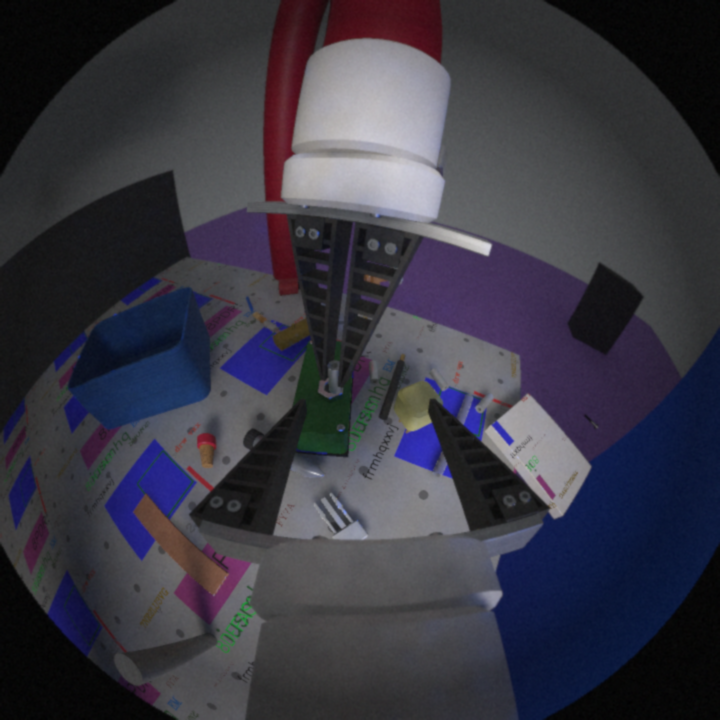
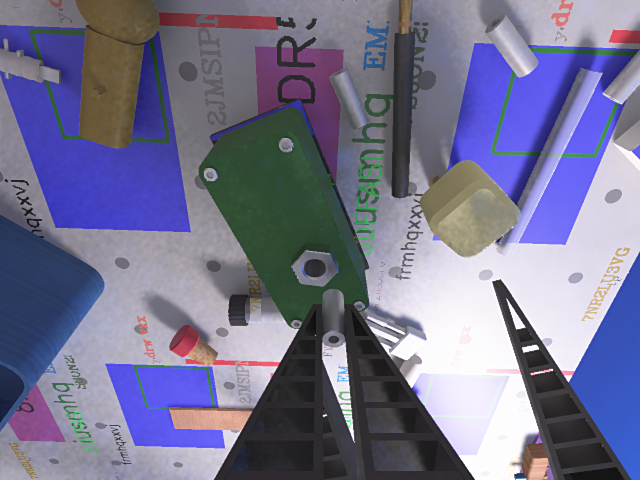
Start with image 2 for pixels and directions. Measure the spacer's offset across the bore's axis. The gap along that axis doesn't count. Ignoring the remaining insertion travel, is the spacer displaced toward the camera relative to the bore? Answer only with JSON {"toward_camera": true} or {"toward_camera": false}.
{"toward_camera": false}

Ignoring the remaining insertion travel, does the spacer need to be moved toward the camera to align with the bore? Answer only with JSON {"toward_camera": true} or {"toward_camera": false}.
{"toward_camera": true}

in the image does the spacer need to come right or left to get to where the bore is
left

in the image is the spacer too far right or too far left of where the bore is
too far right

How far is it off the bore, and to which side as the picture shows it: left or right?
8 mm to the right
